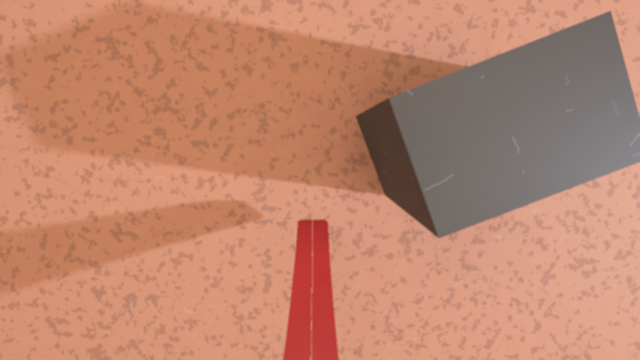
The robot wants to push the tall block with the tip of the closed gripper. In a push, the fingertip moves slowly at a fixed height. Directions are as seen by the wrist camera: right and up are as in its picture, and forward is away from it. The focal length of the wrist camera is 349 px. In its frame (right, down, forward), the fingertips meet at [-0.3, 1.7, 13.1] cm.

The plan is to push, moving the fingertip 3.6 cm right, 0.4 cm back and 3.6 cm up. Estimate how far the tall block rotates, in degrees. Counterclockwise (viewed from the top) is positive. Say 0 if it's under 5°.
-16
